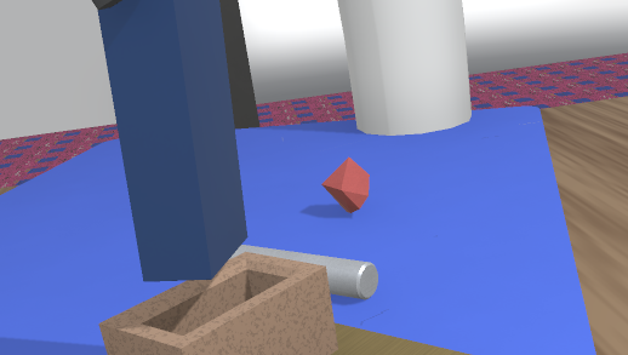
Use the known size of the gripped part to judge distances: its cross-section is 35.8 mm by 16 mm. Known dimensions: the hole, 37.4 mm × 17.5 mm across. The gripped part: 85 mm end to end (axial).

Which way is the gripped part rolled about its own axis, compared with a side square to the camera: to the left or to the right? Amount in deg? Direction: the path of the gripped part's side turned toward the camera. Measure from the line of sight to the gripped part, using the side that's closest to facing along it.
Left, 18°

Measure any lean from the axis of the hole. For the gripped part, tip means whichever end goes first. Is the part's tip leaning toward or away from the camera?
It's leaning toward the camera.

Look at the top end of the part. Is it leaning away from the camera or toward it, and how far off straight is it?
Away from the camera, 3 degrees

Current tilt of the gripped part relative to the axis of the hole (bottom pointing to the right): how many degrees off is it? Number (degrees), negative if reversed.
-4

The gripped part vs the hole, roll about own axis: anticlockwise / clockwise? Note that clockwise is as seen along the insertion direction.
Anticlockwise

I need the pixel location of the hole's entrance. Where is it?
(217, 293)

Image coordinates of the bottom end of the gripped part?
(200, 257)

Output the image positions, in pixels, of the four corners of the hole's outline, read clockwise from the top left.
(136, 317), (245, 262), (291, 271), (184, 330)

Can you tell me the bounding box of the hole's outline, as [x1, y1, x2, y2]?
[136, 262, 291, 330]

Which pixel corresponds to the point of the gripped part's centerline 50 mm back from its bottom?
(170, 48)

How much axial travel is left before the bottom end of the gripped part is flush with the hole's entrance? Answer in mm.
10 mm

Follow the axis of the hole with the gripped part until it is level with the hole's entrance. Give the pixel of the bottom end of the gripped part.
(208, 295)

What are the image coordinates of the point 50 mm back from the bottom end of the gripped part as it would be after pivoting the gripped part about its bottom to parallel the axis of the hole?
(154, 50)

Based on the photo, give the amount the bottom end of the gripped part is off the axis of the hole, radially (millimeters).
2 mm

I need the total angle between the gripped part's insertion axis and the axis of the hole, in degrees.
5°
